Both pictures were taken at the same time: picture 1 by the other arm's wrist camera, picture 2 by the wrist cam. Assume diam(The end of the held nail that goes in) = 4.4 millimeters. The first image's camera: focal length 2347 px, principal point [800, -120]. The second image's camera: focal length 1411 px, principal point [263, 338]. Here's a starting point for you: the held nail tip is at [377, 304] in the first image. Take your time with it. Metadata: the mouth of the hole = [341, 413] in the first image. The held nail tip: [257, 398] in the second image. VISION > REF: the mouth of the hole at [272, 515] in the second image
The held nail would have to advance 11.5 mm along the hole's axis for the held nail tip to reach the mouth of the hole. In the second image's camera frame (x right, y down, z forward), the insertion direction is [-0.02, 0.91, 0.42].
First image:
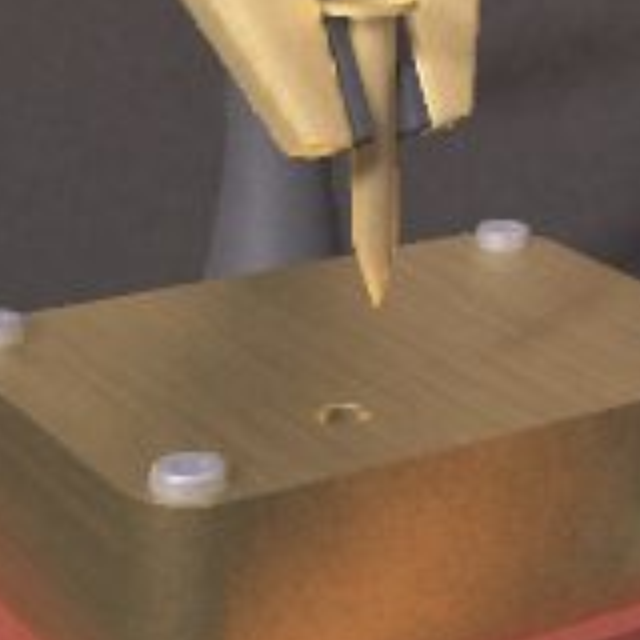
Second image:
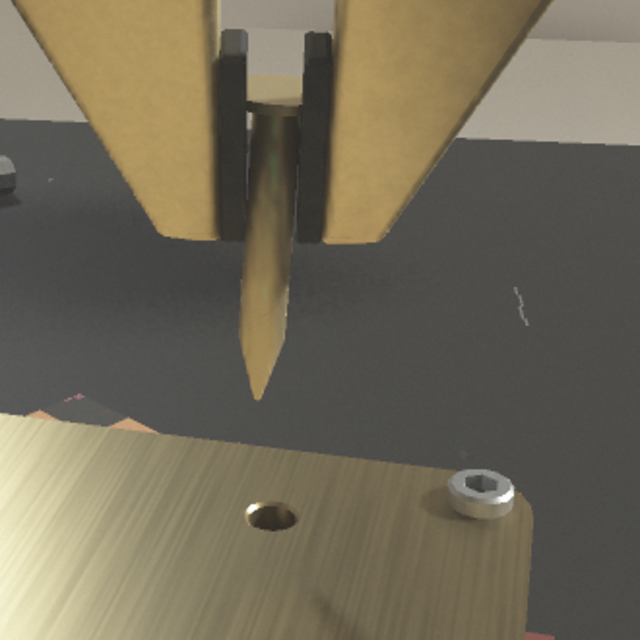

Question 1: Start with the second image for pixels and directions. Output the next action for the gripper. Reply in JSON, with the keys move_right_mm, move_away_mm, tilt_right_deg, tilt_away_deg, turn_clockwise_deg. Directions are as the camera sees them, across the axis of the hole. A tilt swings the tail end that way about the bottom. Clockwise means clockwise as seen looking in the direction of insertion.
{"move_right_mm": 1.8, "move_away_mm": -3.0, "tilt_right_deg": -2, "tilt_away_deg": 1, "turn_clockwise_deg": 0}
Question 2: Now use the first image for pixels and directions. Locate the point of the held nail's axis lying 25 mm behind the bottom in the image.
[371, 55]
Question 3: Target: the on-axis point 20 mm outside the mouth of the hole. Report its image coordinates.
[344, 217]
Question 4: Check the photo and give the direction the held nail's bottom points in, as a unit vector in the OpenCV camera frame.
[-0.01, 0.99, 0.16]
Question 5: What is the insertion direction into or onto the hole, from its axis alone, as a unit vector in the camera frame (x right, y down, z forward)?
[-0.04, 0.99, 0.14]
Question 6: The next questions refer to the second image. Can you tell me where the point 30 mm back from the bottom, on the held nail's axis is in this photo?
[278, 98]
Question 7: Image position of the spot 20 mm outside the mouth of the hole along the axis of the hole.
[277, 332]
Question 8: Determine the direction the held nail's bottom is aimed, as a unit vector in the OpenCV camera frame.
[-0.06, 0.90, 0.43]
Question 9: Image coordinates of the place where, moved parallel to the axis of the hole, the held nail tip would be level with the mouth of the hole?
[254, 499]
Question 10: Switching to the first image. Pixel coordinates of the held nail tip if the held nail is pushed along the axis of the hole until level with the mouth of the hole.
[375, 416]
